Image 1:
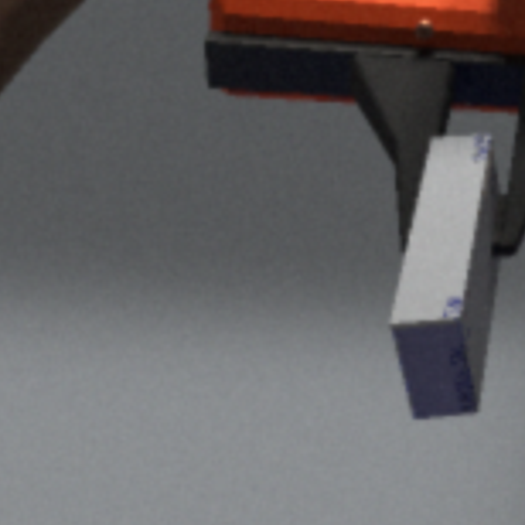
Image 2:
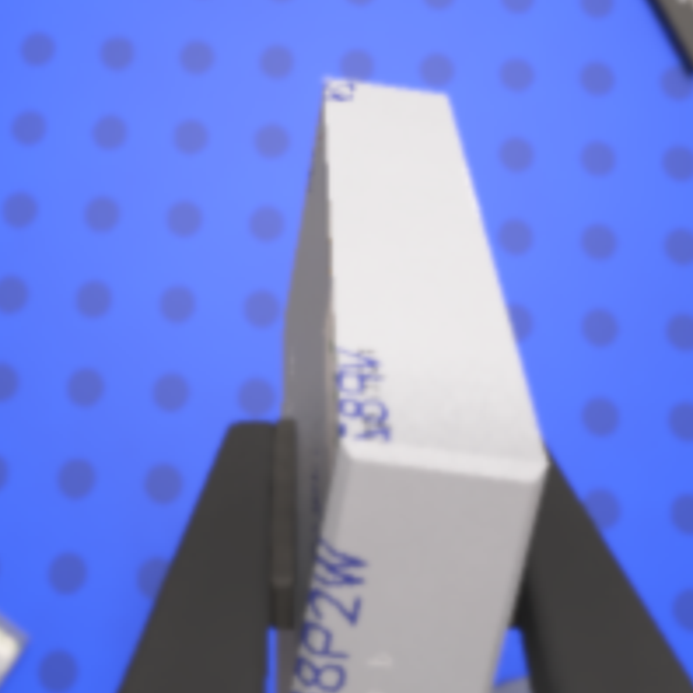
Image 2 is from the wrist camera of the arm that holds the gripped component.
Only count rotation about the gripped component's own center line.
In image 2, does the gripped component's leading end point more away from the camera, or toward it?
away

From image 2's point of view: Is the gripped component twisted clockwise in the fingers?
yes

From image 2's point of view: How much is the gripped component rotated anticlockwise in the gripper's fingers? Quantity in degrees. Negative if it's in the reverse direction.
-9

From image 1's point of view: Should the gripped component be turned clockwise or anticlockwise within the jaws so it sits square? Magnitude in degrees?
clockwise, 9 degrees
